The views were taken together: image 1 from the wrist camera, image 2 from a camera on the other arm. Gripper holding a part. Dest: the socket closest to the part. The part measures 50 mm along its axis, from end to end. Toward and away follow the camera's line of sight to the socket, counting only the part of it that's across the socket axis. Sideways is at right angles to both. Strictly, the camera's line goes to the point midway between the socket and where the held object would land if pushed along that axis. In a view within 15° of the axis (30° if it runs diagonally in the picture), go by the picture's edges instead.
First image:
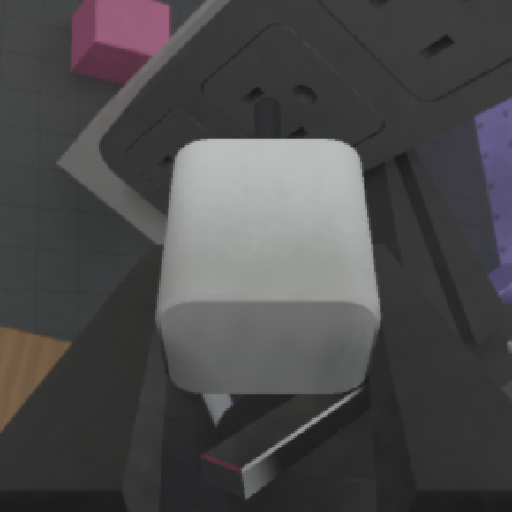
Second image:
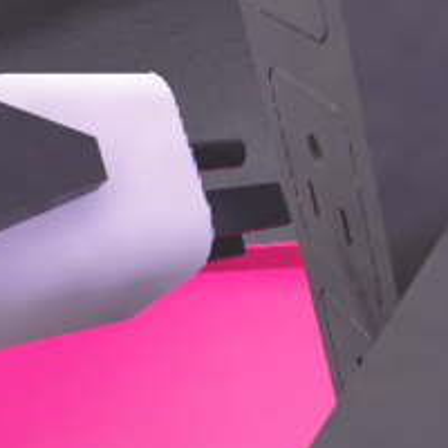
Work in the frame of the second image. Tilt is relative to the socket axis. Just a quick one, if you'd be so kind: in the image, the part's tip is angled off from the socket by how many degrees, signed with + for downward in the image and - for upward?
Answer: +10°
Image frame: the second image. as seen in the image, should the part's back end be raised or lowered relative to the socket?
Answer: it should be lowered.
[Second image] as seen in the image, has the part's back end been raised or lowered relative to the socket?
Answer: it's been raised.
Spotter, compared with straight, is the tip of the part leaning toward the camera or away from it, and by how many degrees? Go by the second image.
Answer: Away from the camera, 23°
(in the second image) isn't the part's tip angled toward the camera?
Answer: no
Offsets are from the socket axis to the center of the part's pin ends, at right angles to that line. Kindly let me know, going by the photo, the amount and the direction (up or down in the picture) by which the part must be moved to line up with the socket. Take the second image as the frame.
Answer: Down, 3.2 mm
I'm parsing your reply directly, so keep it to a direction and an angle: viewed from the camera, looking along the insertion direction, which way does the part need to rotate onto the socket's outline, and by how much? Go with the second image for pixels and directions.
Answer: clockwise 38°
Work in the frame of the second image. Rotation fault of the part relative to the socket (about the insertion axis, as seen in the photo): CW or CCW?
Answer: CCW
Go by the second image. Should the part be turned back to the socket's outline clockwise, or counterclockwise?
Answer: clockwise
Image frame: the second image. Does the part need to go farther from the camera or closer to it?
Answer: Closer to the camera, by 0.8 mm.
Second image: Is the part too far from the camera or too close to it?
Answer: Too far from the camera, by 0.8 mm.
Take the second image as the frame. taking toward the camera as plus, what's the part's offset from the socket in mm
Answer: -0.8 mm
